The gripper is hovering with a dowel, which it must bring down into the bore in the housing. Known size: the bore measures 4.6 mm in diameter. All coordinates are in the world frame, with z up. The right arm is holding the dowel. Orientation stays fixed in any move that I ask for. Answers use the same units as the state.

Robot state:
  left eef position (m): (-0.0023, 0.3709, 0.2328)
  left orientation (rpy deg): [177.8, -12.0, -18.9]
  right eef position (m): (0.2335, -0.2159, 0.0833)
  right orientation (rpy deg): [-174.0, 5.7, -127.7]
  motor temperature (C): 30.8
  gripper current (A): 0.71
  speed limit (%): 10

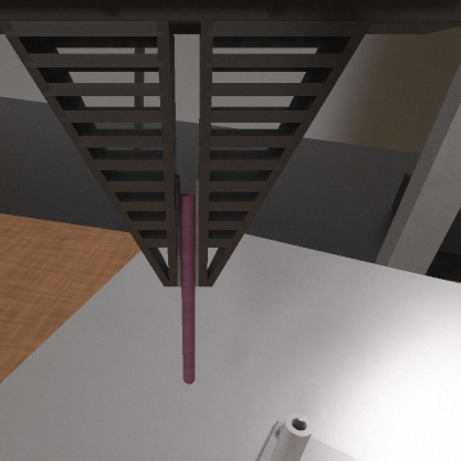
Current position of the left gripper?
(-0.0023, 0.3709, 0.2328)
